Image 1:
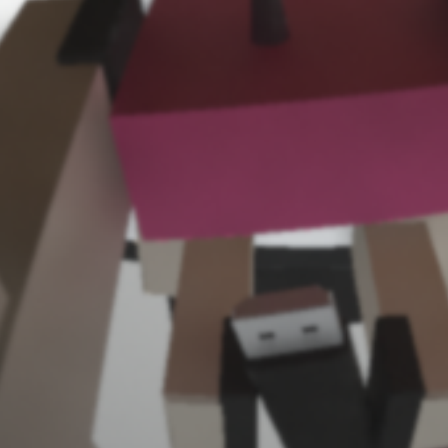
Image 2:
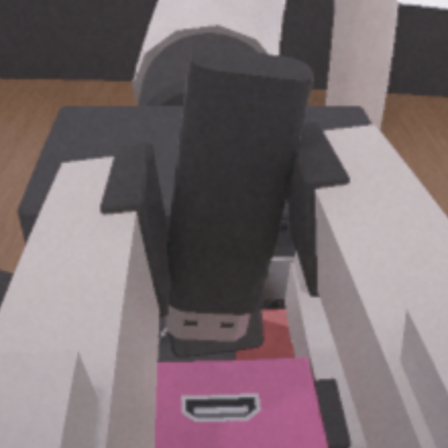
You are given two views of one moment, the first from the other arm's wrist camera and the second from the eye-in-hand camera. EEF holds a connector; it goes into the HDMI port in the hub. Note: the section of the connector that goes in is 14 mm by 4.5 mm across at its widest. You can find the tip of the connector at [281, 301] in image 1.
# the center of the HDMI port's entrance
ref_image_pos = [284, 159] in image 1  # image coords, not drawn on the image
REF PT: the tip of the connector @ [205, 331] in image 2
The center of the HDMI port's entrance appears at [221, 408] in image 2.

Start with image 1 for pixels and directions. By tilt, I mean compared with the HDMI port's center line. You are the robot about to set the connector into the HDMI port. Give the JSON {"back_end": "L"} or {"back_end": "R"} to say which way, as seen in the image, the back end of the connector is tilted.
{"back_end": "R"}
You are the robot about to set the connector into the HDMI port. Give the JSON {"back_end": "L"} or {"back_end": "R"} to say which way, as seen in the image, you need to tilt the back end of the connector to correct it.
{"back_end": "L"}
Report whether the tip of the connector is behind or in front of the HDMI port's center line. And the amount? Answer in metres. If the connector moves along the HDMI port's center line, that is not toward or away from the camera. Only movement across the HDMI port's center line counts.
0.001 m behind
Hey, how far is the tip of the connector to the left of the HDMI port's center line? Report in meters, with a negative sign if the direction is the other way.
0.003
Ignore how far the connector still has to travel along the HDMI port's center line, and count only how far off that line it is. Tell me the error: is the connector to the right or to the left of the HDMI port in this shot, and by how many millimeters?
To the left, 3 millimeters
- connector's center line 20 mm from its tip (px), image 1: [310, 382]
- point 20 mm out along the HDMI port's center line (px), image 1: [300, 277]
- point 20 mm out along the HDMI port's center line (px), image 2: [222, 347]
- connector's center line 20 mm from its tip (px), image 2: [220, 243]
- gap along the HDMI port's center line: 0.025 m
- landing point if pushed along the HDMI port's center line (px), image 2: [206, 410]
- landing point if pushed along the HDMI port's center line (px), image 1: [258, 159]
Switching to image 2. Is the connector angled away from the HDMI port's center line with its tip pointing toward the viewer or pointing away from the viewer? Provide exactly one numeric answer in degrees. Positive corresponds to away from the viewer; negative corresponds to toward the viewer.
-1
